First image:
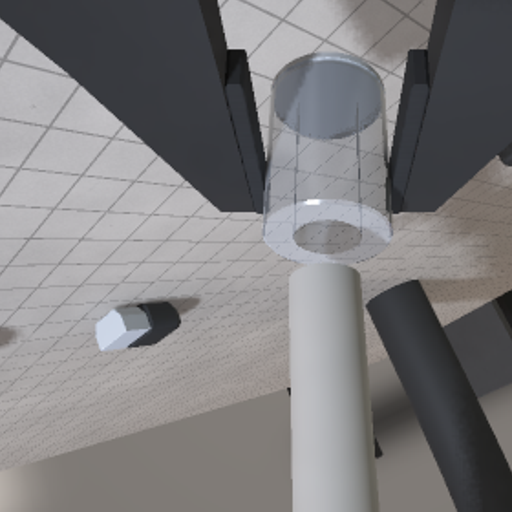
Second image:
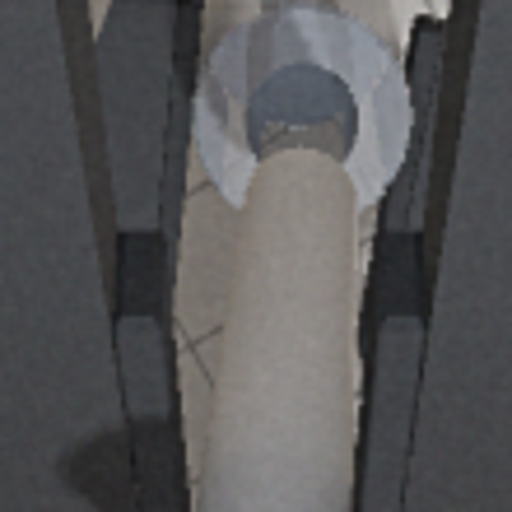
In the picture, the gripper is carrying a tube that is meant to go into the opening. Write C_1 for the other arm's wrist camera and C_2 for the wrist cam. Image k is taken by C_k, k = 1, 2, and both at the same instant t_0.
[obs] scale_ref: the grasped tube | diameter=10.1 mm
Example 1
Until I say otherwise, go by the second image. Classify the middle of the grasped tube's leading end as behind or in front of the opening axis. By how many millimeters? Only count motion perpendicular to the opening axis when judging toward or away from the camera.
3.8 mm behind
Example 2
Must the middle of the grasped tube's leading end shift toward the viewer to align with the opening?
yes
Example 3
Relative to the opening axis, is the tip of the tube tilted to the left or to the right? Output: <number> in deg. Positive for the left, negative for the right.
-3
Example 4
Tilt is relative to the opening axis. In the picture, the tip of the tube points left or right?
right
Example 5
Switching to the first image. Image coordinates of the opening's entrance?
(327, 237)
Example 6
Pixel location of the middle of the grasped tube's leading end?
(324, 279)
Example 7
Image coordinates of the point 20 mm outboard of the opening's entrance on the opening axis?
(327, 364)
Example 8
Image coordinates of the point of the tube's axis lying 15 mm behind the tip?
(329, 384)
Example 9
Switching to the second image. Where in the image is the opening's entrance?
(302, 124)
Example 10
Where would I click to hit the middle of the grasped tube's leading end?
(301, 206)
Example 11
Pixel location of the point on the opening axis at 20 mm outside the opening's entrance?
(305, 213)
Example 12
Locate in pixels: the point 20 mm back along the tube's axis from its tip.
(291, 309)
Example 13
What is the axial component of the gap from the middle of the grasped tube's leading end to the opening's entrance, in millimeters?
9.0
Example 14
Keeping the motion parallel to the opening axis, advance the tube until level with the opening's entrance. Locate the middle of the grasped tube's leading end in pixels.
(299, 167)
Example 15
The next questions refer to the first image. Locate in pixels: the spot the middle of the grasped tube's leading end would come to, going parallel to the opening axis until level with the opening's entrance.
(324, 224)
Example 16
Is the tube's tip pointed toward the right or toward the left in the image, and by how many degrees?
Toward the left, 3°
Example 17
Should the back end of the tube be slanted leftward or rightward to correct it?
It should be slanted leftward.
